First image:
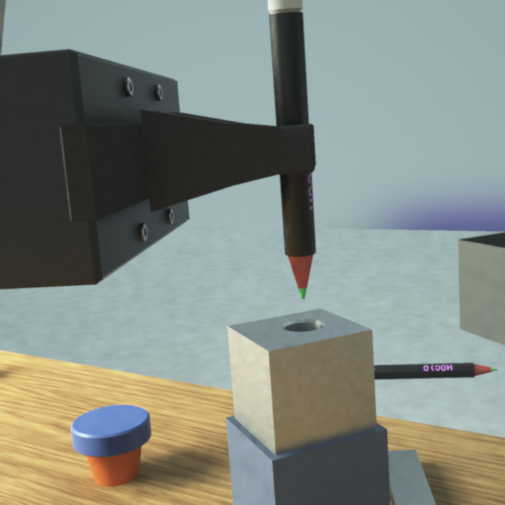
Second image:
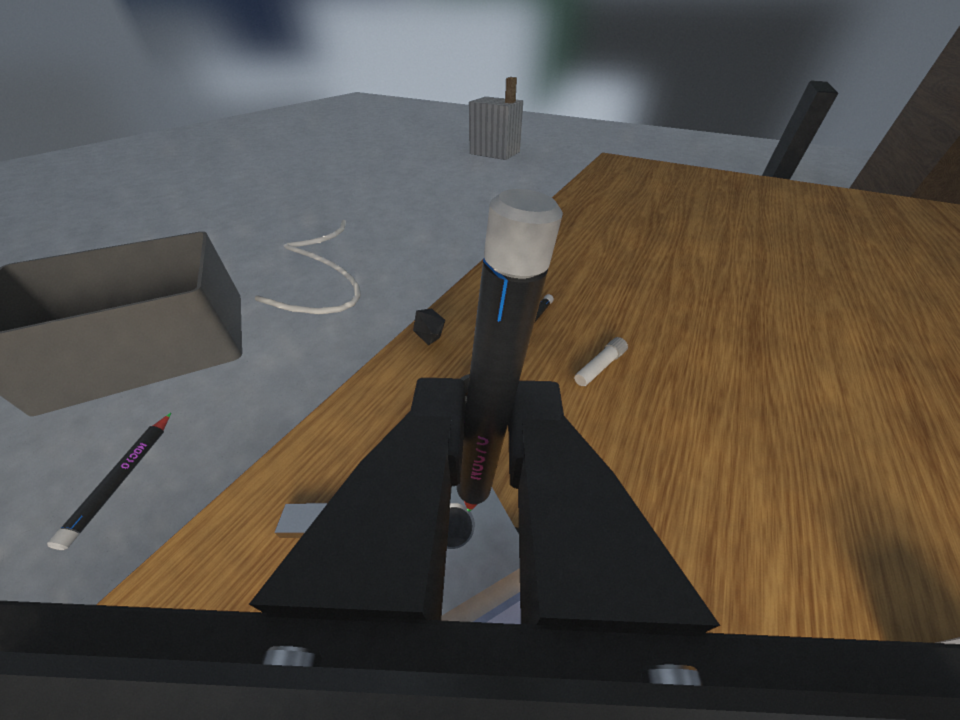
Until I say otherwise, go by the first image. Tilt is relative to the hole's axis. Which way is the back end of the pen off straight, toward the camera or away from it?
Toward the camera, by 5°.
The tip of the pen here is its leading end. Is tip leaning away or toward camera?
away
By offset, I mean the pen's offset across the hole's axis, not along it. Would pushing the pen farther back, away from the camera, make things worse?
No
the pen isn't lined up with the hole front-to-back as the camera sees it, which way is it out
forward, toward the camera
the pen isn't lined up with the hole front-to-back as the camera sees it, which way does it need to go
back, away from the camera
